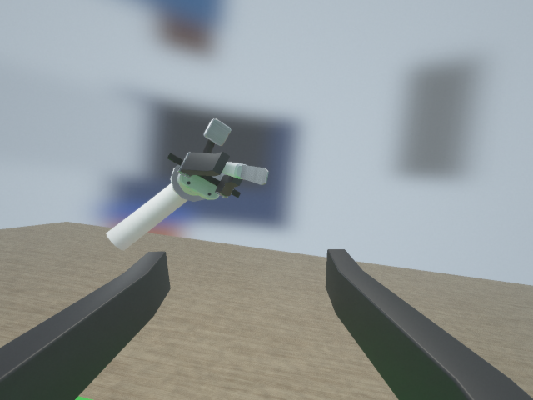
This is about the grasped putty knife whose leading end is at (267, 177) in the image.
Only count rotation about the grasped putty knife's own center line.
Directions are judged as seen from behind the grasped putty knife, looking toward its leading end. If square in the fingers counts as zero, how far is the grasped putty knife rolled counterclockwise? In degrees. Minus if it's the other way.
-19
